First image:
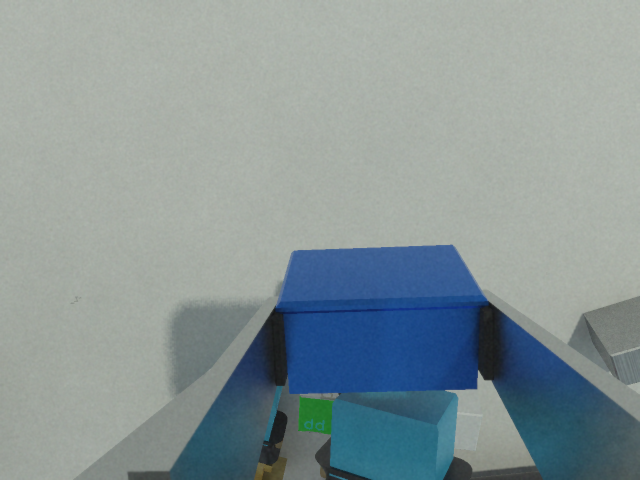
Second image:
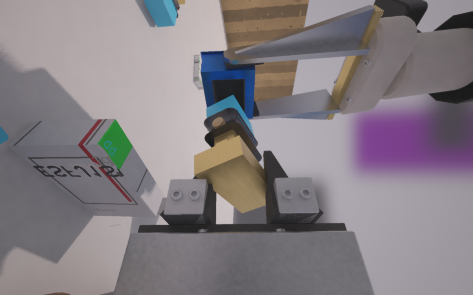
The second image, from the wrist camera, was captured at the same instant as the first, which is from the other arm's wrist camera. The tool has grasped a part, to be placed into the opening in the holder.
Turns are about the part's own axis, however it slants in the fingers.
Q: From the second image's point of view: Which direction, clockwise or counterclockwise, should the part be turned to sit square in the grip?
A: clockwise

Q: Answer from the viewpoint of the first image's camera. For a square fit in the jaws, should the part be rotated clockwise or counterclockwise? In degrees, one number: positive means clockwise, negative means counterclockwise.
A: -25
